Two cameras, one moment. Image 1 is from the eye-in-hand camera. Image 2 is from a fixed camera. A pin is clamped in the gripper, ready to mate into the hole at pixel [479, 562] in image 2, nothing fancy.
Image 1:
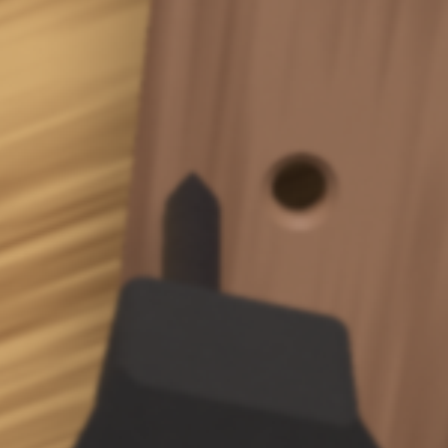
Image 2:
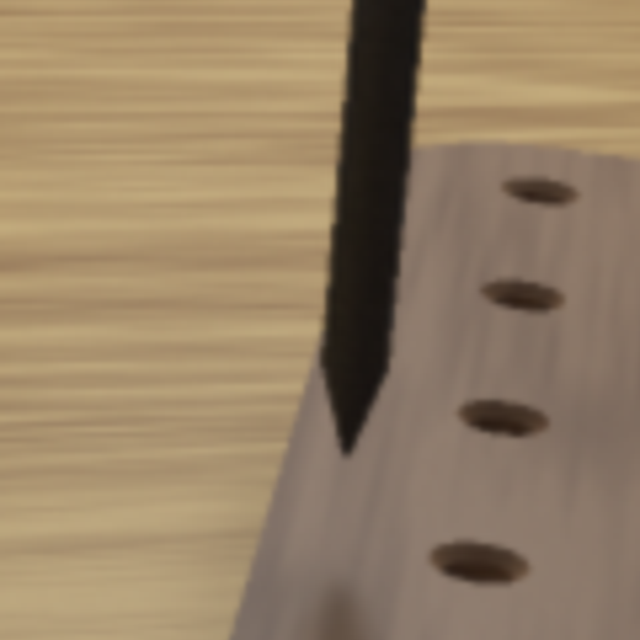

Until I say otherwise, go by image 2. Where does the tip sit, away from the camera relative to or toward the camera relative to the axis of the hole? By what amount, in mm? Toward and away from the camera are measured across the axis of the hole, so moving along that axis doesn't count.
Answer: away, 2 mm
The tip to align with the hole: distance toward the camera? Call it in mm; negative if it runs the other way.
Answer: 2
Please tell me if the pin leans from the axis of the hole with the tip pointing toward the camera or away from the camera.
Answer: away
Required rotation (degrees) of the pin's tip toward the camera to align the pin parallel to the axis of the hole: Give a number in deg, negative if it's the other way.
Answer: 10
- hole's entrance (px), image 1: (300, 191)
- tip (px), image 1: (192, 175)
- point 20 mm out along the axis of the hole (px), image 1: (317, 251)
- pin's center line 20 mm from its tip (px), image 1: (191, 275)
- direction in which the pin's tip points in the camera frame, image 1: [0.00, -0.55, 0.83]
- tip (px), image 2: (346, 453)
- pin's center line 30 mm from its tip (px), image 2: (382, 69)
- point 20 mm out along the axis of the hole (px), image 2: (513, 298)
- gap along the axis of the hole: 6 mm
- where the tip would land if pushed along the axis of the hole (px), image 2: (337, 533)
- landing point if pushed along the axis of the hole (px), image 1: (191, 159)
